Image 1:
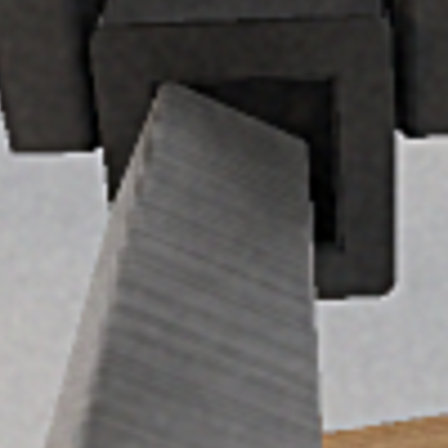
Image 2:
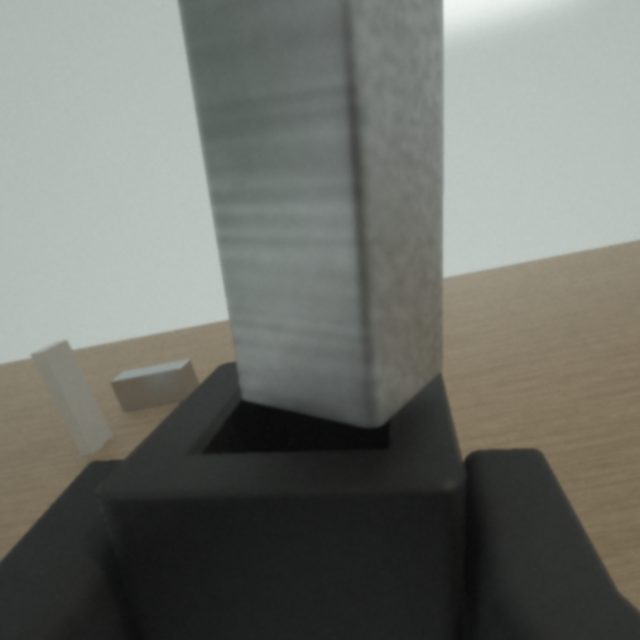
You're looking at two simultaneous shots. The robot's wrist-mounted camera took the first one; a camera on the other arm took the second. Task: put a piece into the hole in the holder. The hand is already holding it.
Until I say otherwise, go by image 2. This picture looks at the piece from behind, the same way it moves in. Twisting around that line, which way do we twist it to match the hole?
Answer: Counterclockwise.

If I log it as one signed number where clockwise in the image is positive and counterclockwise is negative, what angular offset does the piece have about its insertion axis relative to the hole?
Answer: 27°

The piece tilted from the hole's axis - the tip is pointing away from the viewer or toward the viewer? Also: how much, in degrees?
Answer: 0°
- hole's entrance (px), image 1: (250, 169)
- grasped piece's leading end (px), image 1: (208, 182)
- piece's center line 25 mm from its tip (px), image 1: (195, 282)
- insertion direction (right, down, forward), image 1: [-0.05, -0.53, 0.85]
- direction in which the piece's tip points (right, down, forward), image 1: [-0.05, -0.53, 0.85]
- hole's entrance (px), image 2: (309, 405)
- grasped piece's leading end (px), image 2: (348, 381)
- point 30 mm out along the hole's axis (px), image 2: (272, 61)
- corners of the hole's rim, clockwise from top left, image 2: (252, 377), (391, 373), (389, 445), (196, 450)
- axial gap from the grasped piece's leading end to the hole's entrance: 2.4 mm
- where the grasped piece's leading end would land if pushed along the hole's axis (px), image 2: (349, 403)
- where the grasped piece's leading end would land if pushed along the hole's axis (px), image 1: (209, 174)
